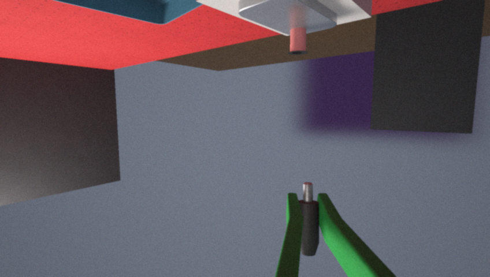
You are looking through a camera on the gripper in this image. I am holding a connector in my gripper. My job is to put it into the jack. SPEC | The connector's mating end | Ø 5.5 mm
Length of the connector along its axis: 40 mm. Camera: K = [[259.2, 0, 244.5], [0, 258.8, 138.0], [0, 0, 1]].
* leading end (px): (307, 182)
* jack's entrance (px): (297, 52)
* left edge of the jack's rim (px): (292, 53)
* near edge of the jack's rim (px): (297, 51)
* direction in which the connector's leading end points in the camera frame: [0.00, -1.00, 0.03]
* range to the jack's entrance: 15.2 cm
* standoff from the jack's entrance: 72.7 mm
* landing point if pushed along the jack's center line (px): (311, 52)
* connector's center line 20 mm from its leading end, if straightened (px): (307, 215)

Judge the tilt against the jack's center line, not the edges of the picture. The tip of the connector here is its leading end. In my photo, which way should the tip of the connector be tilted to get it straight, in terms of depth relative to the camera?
Toward the camera

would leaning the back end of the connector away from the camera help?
yes

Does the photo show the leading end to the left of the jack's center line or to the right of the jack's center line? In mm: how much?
right, 7.3 mm

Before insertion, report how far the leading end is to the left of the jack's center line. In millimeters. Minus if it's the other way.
-7.3

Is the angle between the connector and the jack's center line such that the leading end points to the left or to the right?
left

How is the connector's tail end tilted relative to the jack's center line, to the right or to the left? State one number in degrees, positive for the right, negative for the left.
1.6
